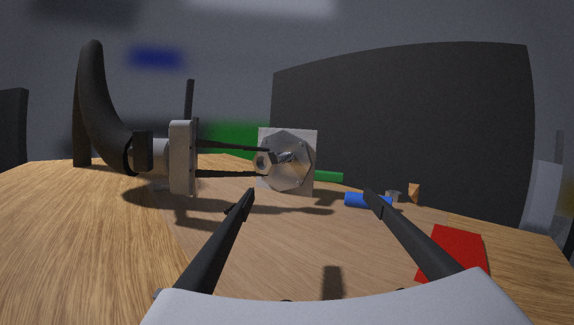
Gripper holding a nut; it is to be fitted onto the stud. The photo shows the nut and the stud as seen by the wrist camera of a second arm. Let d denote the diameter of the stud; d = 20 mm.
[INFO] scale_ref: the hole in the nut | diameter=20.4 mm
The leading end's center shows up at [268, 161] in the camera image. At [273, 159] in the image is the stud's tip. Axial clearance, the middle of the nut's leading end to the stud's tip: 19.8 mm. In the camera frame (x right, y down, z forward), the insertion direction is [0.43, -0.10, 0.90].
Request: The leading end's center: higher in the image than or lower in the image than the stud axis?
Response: lower
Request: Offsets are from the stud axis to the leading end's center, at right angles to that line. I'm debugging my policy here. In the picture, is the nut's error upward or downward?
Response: Downward
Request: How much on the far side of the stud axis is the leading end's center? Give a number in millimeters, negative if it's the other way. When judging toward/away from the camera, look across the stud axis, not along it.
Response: -1.8
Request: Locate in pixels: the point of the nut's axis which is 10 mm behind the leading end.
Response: [264, 162]
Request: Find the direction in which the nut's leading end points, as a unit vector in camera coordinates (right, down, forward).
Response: [0.52, -0.09, 0.85]
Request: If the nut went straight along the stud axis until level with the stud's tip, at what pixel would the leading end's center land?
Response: [275, 160]
